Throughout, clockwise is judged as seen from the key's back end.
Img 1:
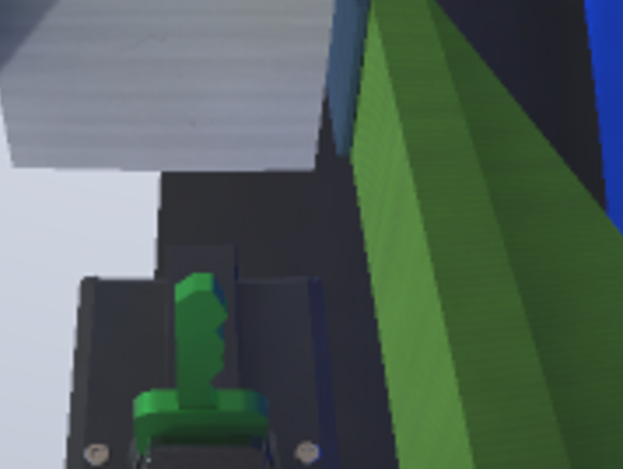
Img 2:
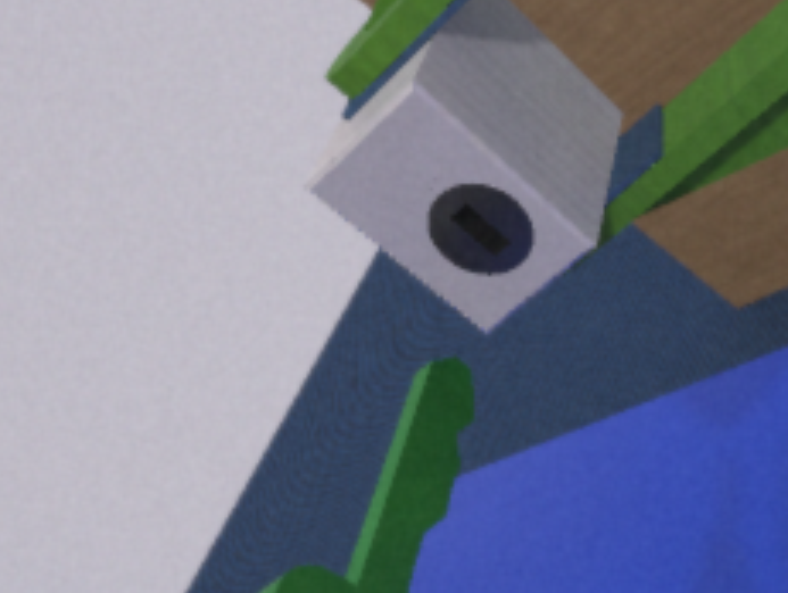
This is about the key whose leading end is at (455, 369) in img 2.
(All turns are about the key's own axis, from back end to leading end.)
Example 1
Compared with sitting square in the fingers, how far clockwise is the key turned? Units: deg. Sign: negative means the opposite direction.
0
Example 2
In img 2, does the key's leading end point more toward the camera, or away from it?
Away
